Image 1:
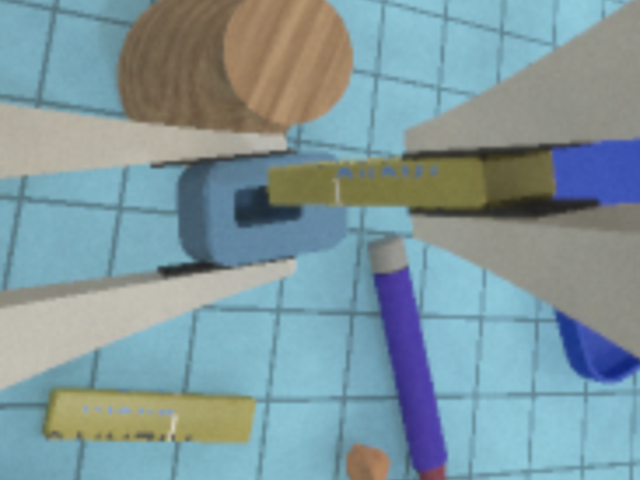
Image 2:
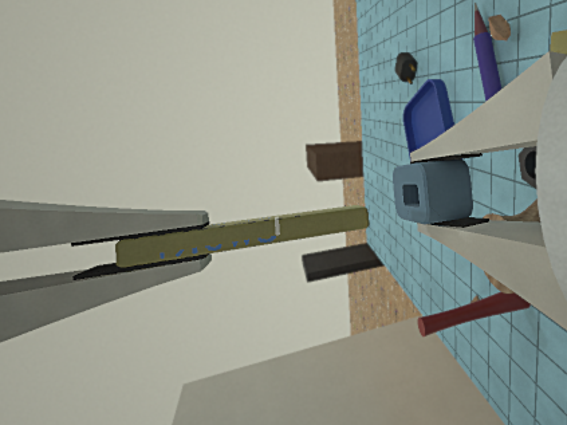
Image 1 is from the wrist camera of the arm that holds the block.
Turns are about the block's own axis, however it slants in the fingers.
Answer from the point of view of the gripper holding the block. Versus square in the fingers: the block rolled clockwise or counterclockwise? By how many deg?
0°

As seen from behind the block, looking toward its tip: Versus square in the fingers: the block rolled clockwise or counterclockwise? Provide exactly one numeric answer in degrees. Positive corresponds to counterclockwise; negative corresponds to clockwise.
0
